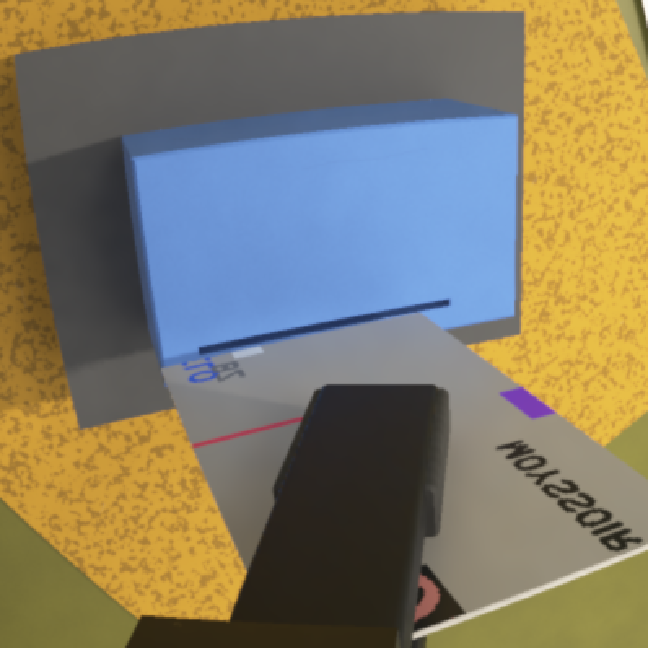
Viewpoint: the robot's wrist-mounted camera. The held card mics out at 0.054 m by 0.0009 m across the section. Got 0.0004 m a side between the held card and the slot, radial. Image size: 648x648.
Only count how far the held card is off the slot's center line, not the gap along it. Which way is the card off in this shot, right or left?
It's off to the left.

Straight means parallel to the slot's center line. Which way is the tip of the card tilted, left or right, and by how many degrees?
Left, 2 degrees
